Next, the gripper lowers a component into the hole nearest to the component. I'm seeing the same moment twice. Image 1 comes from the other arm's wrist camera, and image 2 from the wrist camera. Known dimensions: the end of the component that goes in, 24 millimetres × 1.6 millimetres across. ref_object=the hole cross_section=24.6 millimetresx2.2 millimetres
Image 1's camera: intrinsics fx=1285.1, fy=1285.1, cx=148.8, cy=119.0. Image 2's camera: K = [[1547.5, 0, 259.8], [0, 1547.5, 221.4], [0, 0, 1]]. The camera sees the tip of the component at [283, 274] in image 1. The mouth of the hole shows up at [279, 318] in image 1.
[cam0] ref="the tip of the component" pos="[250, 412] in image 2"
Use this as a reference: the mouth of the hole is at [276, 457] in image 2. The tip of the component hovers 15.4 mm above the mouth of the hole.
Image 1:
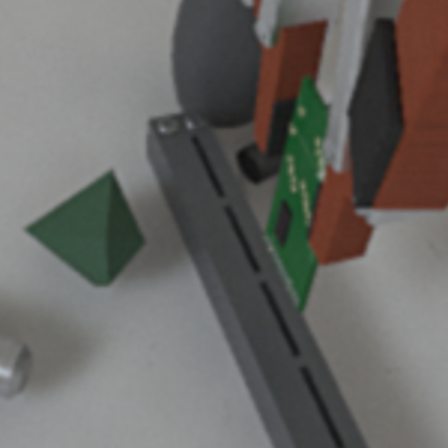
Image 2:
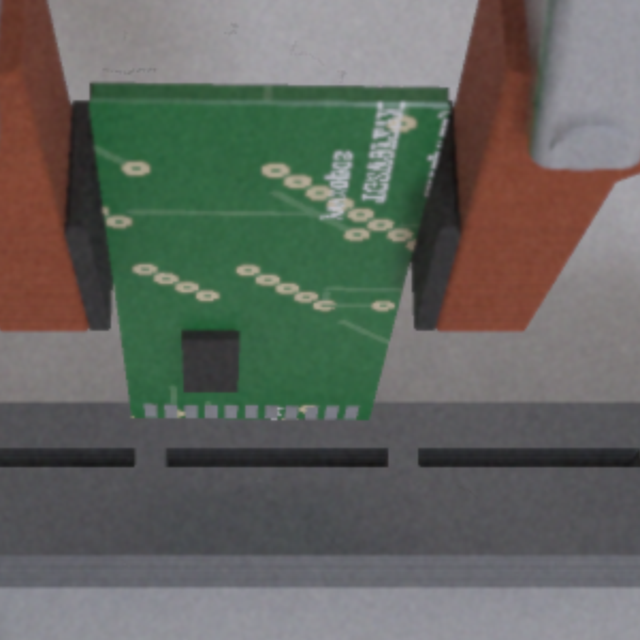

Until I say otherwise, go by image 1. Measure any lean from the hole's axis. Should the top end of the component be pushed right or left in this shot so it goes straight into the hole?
Left.

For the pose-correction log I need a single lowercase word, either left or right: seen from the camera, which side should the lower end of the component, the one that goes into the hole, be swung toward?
right

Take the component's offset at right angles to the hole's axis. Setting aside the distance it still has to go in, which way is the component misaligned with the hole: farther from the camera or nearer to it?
Farther

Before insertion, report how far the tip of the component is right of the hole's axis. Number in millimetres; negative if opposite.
-1.3

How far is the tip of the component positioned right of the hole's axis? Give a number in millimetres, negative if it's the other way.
-1.3
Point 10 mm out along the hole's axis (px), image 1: [284, 295]
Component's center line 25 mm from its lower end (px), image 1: [300, 212]
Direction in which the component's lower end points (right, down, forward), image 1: [-0.09, 0.68, 0.73]
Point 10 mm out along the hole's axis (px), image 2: [277, 429]
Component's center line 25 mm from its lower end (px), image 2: [256, 310]
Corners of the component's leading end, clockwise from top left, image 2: [132, 403], [368, 405], [369, 420], [131, 418]
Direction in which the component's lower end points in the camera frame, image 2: [-0.03, 0.46, 0.89]
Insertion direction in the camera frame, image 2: [0.00, 0.43, 0.90]
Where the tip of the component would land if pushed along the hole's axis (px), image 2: [251, 456]
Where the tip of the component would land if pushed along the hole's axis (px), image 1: [276, 309]

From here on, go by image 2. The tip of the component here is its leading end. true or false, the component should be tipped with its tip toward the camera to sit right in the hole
false

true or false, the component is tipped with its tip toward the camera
true

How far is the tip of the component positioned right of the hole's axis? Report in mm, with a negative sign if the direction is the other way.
-2.8

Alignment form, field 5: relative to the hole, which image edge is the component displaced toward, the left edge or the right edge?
Left edge
